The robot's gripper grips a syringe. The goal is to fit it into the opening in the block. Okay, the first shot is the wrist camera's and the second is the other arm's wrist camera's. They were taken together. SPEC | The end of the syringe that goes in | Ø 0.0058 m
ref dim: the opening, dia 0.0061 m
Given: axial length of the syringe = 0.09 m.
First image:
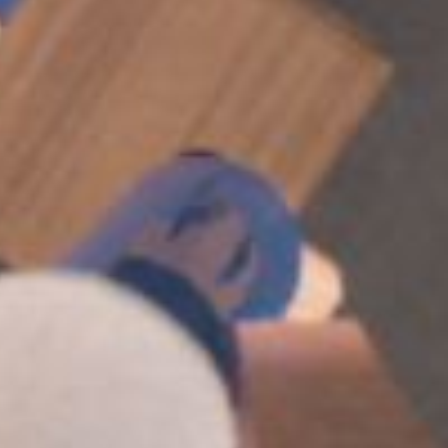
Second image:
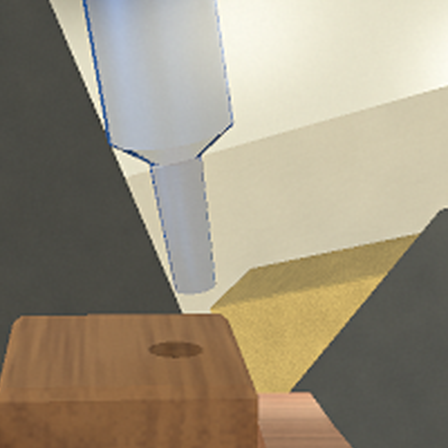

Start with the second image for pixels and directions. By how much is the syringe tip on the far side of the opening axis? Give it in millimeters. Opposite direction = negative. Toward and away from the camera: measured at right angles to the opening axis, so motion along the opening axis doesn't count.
2.5
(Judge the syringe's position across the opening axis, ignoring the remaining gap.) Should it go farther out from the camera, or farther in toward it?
Farther in toward the camera, 2.5 mm.
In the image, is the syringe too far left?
No
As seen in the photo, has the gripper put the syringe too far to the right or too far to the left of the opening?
It has put it too far to the right.
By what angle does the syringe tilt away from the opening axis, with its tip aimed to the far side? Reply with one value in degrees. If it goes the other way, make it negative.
7
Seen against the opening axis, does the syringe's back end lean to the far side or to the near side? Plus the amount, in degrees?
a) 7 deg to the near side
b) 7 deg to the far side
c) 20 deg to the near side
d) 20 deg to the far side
a
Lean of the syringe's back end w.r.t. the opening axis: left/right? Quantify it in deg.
9 deg left
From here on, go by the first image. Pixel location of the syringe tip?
(244, 198)
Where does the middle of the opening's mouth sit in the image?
(199, 187)
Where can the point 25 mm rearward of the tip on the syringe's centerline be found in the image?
(183, 280)
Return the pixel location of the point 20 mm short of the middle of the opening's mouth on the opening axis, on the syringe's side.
(206, 249)
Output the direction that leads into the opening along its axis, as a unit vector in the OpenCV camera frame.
[0.01, -0.19, 0.98]
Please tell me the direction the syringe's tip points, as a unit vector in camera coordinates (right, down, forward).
[0.21, -0.19, 0.96]
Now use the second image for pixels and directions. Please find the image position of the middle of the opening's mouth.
(175, 349)
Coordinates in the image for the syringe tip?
(195, 286)
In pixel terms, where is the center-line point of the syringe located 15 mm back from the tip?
(175, 158)
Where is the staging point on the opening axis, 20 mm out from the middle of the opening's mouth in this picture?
(177, 172)
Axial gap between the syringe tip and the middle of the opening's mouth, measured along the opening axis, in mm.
6.7 mm
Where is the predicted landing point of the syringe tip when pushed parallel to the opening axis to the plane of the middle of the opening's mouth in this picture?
(194, 343)
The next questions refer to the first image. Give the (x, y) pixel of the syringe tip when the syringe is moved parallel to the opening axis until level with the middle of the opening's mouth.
(240, 179)
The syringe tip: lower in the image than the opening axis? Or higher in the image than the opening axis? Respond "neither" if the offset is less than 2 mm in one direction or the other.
neither
